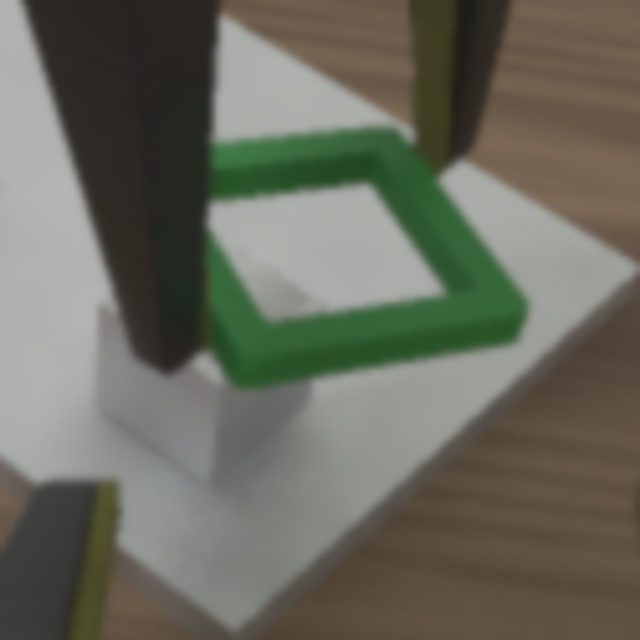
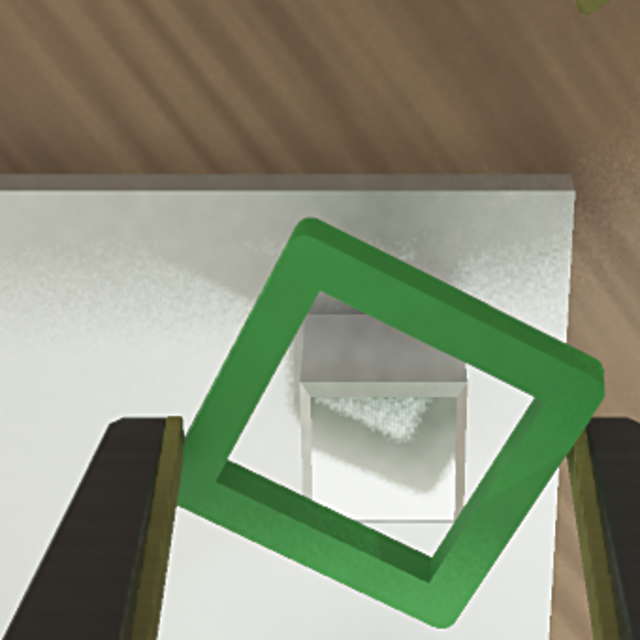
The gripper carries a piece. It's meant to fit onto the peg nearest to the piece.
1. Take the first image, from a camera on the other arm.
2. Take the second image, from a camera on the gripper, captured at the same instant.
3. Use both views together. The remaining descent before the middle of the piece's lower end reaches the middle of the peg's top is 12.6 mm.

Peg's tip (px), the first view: [214, 295]
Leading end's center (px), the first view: [317, 265]
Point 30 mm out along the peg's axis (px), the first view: [240, 73]
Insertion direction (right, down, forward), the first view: [-0.14, 0.70, 0.70]
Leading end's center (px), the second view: [381, 419]
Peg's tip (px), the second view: [383, 459]
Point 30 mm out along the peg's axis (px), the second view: [385, 634]
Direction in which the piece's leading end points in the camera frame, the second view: [0.10, -0.43, 0.90]
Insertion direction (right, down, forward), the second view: [0.00, -0.44, 0.90]
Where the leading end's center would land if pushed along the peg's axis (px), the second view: [380, 358]
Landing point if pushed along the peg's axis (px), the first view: [303, 351]
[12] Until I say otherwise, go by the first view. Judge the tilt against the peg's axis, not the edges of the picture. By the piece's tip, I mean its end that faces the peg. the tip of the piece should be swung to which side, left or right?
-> right
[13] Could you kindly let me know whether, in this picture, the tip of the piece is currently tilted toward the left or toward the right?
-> The tip is tilted toward the left.
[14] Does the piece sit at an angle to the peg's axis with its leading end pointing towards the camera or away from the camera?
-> Towards
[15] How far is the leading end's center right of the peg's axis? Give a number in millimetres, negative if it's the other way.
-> 10.2
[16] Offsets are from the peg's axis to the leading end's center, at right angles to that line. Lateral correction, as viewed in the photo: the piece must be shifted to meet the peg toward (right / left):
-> Left
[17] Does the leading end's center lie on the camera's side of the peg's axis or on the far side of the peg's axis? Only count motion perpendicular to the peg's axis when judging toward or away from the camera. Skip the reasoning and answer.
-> Camera's side
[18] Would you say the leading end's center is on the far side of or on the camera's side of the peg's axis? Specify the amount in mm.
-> Camera's side, 6.7 mm
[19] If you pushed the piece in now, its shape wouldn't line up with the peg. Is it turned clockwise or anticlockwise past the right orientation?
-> It's turned clockwise past it.
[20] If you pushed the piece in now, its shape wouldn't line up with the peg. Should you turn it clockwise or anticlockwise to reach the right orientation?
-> Turn it anticlockwise.
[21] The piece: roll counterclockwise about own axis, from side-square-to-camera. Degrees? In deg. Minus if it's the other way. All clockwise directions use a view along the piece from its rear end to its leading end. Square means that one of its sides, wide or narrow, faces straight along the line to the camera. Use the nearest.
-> 33
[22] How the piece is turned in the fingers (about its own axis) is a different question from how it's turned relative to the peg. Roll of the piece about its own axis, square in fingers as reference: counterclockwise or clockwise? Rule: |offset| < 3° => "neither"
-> Clockwise
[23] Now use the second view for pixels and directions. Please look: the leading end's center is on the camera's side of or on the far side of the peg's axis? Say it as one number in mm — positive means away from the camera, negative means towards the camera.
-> -12.2
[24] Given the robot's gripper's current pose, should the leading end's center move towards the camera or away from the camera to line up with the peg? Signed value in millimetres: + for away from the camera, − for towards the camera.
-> 12.2
